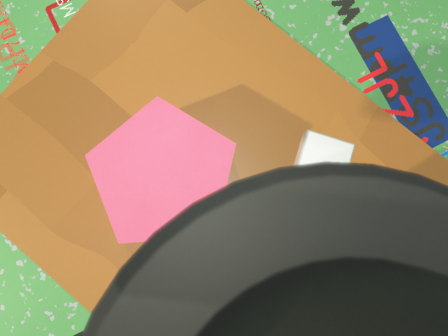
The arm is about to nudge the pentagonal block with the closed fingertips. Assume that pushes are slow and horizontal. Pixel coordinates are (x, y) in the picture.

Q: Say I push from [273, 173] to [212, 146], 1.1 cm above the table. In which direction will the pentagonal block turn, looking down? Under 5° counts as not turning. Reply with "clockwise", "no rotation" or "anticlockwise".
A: anticlockwise
